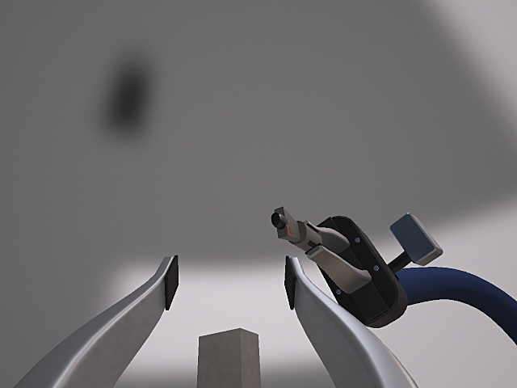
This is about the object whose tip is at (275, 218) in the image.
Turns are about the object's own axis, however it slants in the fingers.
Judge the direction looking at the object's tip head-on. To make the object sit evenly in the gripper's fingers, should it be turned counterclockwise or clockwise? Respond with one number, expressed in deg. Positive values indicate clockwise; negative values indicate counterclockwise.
-17
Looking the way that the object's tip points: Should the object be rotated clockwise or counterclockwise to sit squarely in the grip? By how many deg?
Clockwise, 17°
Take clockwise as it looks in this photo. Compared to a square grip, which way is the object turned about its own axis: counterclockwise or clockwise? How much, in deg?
Clockwise, 17°
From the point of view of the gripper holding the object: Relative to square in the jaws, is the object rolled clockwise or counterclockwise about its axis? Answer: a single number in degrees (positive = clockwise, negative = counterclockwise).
-17
